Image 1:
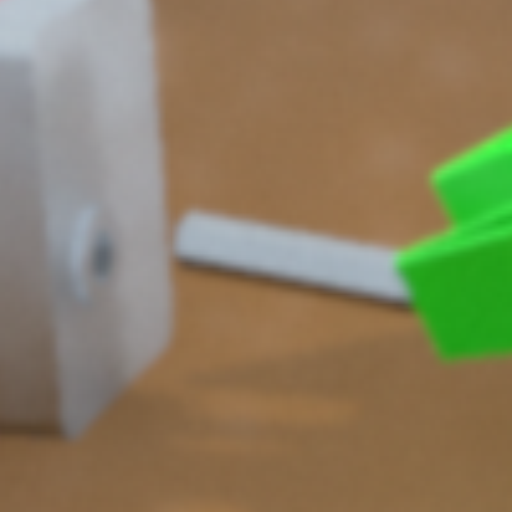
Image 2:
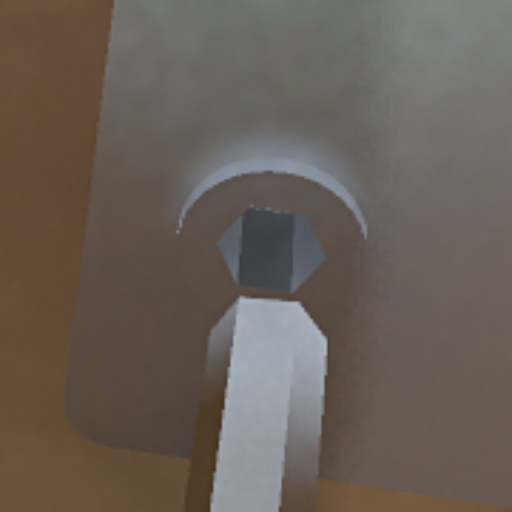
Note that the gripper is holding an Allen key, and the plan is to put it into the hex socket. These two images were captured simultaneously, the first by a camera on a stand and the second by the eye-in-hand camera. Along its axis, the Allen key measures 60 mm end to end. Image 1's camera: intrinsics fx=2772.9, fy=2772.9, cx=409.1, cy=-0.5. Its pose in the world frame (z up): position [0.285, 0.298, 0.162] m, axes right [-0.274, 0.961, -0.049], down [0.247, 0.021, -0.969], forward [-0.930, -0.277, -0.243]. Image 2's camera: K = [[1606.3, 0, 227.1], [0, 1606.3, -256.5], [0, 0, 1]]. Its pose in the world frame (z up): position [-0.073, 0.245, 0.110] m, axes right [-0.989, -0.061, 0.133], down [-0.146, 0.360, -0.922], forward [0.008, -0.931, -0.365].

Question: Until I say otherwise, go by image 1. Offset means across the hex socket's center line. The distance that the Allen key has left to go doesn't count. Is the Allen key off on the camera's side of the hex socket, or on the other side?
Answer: the camera's side
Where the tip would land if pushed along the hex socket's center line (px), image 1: [100, 235]
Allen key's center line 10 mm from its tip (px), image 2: [256, 448]

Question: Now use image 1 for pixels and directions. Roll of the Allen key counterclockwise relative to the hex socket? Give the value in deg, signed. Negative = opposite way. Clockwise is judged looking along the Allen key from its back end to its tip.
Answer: +8
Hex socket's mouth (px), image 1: [102, 256]
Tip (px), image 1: [182, 239]
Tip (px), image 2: [269, 330]
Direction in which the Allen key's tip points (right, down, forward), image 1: [-0.95, -0.16, 0.27]
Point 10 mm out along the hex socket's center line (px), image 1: [164, 259]
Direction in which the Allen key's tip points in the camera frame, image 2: [0.11, -0.47, 0.87]
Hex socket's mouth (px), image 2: [271, 250]

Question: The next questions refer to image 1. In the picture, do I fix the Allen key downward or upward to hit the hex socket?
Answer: Fix it downward in the picture.

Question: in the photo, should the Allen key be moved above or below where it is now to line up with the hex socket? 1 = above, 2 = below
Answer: 2
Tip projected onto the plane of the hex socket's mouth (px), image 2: [275, 216]

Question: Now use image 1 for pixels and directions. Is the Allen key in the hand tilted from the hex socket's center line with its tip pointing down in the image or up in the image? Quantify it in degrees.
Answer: Up, 8 deg

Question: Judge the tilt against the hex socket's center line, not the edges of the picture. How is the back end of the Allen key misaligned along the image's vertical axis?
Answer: Tilted down
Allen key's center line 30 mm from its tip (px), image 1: [372, 276]

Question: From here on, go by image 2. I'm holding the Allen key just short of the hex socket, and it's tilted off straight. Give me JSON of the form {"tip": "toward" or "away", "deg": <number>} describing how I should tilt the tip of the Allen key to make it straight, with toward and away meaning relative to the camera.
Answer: {"tip": "away", "deg": 7}

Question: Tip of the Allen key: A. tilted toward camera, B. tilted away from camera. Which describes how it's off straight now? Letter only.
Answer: A

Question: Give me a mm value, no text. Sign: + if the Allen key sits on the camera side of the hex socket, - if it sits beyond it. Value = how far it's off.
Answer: 3

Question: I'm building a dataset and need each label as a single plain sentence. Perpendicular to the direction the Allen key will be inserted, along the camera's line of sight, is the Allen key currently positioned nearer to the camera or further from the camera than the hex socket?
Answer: It is positioned nearer to the camera.
